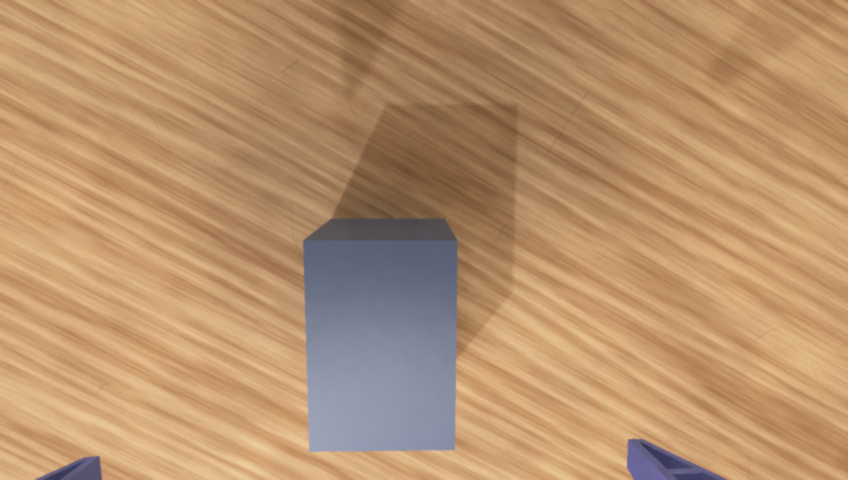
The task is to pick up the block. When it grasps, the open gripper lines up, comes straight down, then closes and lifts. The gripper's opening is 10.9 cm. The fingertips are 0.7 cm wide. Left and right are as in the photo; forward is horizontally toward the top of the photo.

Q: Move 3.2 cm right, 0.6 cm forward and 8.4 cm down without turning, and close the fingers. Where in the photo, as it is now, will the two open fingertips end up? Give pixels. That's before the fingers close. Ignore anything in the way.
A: (320, 321) and (625, 313)

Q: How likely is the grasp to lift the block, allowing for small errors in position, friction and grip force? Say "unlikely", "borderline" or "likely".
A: borderline

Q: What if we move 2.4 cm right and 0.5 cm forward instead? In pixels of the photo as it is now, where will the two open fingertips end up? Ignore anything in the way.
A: (219, 444) and (743, 427)

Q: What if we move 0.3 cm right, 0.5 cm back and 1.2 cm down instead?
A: (144, 463) and (617, 447)

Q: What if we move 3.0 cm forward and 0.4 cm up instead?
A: (77, 332) and (642, 317)

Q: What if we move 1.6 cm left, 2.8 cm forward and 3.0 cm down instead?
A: (92, 300) and (527, 288)

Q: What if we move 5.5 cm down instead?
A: (200, 369) and (557, 359)

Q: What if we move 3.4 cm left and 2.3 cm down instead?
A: (10, 420) and (454, 406)
